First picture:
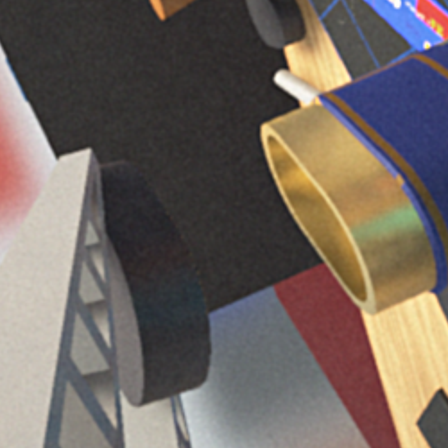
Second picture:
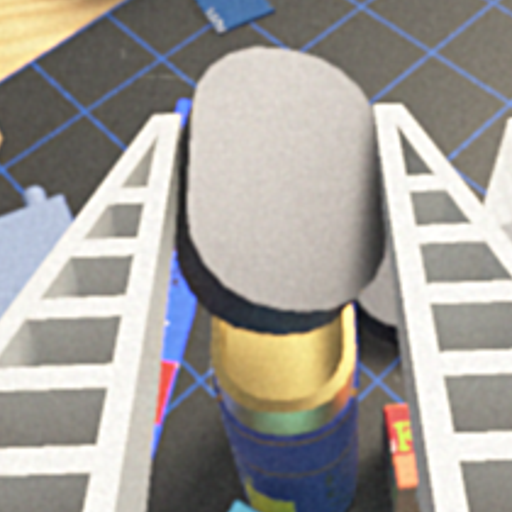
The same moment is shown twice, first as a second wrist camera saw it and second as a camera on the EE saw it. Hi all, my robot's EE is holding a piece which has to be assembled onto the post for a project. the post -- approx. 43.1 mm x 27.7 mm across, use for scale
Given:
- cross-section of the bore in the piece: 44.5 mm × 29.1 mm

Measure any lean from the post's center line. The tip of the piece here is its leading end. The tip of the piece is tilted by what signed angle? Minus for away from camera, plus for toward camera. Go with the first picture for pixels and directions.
-19°
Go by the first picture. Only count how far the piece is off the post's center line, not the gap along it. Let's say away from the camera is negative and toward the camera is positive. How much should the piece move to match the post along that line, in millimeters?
+2.9 mm
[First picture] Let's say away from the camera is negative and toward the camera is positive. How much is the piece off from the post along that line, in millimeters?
-2.9 mm
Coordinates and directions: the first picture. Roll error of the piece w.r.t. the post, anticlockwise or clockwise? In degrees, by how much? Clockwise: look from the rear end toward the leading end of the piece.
1 deg anticlockwise
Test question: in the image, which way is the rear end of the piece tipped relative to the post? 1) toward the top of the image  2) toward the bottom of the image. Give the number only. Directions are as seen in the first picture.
1
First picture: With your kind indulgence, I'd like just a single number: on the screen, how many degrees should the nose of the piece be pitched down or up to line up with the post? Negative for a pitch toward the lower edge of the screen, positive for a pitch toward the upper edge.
+8°
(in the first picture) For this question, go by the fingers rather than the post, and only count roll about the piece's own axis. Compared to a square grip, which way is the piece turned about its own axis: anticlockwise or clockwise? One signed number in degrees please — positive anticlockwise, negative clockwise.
0
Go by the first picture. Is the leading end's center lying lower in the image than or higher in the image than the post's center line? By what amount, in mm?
2.9 mm higher
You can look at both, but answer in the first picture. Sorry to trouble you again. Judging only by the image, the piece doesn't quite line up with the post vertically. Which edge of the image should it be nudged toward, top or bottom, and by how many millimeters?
Bottom, 2.9 mm
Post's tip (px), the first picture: [312, 213]
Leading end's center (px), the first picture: [156, 264]
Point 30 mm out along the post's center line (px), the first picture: [170, 275]
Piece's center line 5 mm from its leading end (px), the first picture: [132, 270]
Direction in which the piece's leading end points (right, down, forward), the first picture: [0.94, -0.16, 0.29]
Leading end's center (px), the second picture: [269, 201]
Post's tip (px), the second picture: [281, 307]
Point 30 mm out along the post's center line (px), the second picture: [271, 227]
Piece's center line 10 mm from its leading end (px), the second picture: [285, 175]
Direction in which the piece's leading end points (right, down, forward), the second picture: [-0.27, 0.52, 0.81]
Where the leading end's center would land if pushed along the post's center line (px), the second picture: [280, 288]
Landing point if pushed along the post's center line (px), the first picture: [302, 200]
